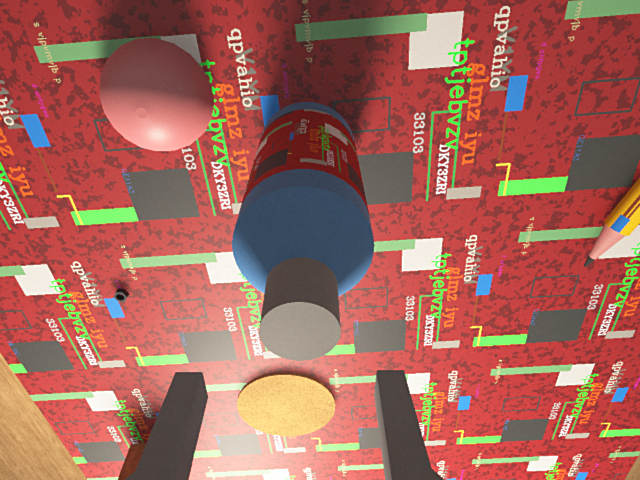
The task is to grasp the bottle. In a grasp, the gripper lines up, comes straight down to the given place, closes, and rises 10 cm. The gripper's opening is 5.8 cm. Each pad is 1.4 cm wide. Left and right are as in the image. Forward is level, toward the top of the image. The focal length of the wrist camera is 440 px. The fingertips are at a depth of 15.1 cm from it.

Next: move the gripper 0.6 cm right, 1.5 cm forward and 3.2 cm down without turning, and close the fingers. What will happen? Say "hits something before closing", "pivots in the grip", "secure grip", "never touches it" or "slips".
secure grip

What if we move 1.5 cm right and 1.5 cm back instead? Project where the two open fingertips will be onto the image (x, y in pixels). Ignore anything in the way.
[253, 411] and [414, 409]

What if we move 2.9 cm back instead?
[216, 435] and [369, 433]

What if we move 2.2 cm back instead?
[214, 423] and [371, 422]

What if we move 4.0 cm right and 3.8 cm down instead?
[322, 308] and [461, 306]
